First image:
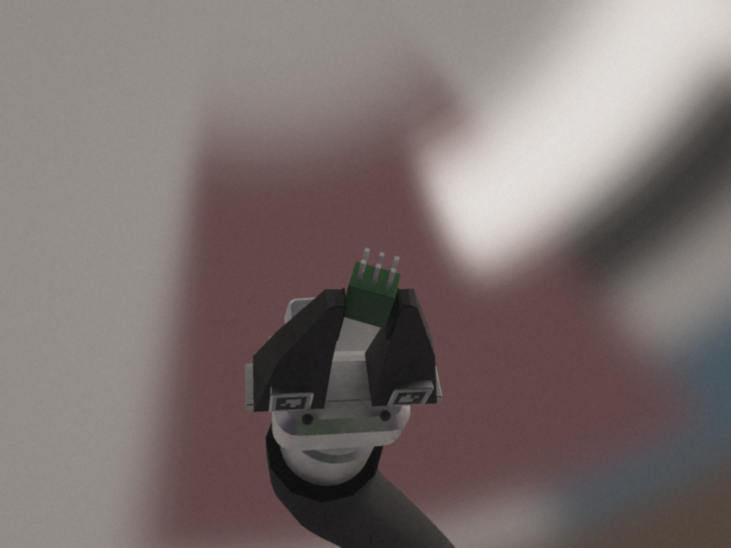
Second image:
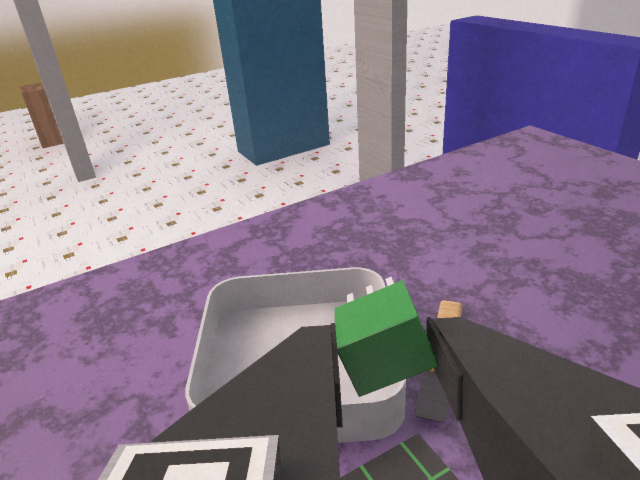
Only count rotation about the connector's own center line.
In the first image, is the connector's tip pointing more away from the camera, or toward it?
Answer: toward
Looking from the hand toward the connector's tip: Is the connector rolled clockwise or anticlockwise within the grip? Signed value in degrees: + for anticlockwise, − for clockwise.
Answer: 21
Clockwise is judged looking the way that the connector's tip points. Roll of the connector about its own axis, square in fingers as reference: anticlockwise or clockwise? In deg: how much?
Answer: anticlockwise, 21°
